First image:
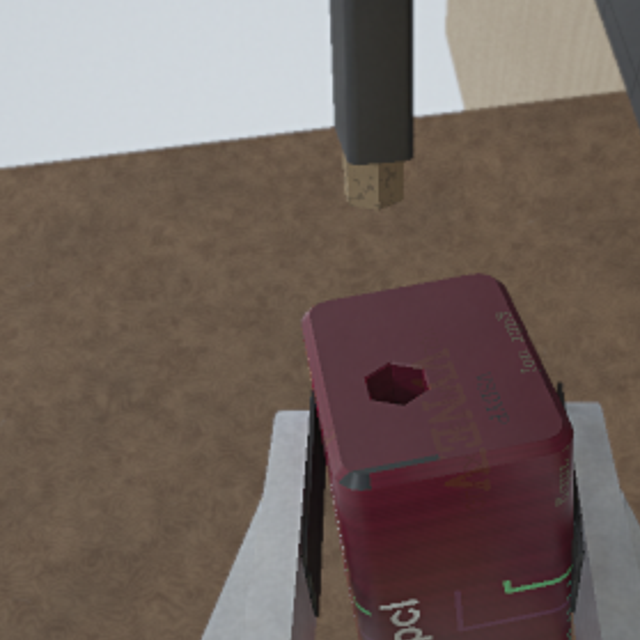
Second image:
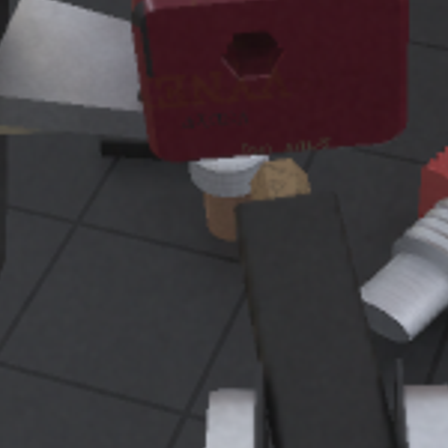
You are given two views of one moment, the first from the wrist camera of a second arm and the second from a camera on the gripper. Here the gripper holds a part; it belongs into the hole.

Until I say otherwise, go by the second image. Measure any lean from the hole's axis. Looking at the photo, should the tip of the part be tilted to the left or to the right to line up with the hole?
To the right.

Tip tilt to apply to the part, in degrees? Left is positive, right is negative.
-4°

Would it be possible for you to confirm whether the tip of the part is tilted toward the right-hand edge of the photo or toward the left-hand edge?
It is tilted toward the left-hand edge.

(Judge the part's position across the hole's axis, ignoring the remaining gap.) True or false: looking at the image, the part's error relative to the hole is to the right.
True

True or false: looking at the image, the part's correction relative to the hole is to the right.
False

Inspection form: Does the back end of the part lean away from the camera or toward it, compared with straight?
The back end leans 6° away from the camera.

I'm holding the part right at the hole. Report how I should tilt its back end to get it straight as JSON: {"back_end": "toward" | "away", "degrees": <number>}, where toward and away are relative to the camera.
{"back_end": "toward", "degrees": 6}

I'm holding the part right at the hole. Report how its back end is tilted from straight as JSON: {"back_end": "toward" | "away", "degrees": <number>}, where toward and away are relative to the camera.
{"back_end": "away", "degrees": 6}
